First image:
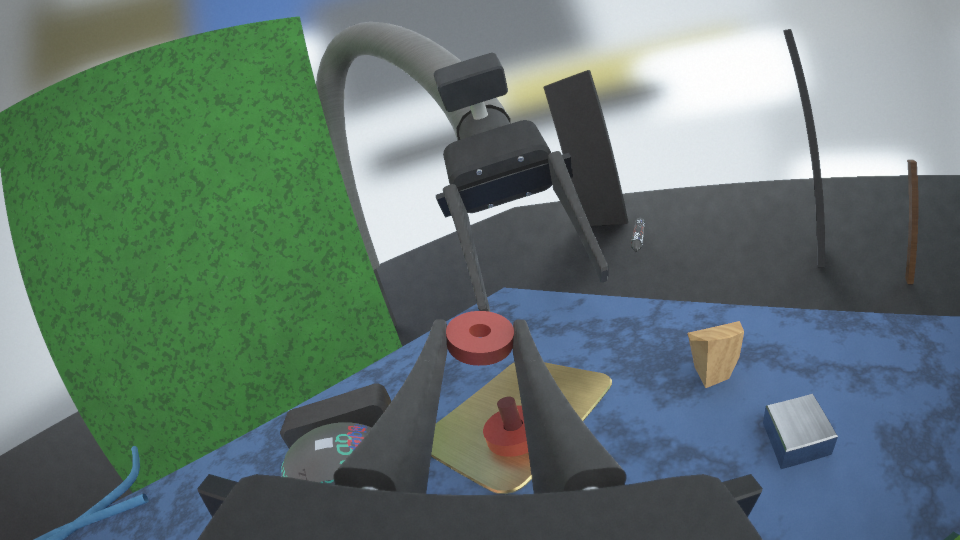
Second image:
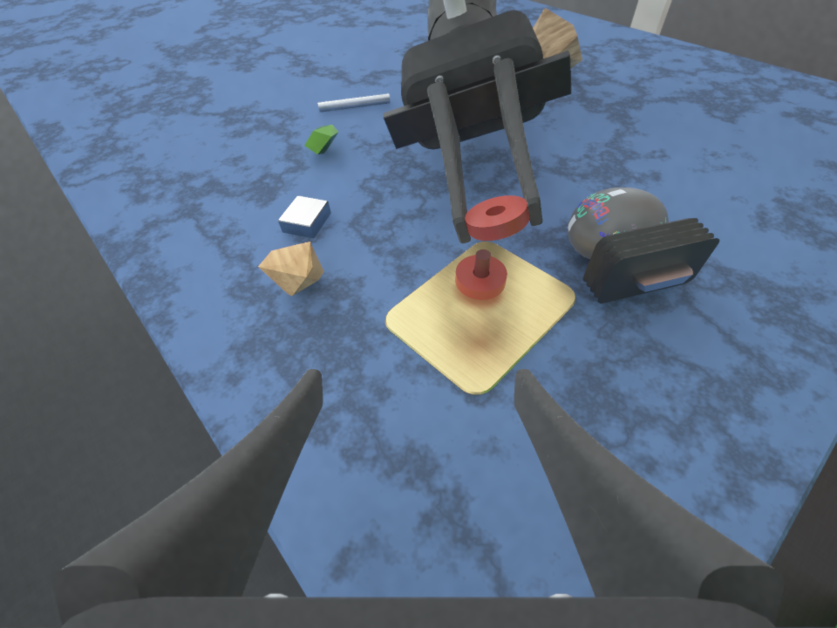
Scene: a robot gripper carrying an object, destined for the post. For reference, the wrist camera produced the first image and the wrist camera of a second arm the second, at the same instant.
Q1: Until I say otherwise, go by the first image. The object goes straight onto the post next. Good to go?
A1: No. Swing the object's back end 13.7° left and 16.0° farther from the camera, pivoting on its bottom. Shift the object 3 mm right and 9 mm closer to the camera. Then push it straight on.
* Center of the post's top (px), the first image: [505, 402]
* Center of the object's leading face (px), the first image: [479, 343]
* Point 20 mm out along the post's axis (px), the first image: [493, 364]
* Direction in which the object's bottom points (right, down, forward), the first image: [0.00, 0.87, 0.48]
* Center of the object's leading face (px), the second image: [498, 224]
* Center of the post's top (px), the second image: [483, 254]
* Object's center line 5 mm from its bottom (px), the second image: [496, 215]
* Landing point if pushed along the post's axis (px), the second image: [492, 265]
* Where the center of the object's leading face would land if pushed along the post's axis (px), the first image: [496, 393]
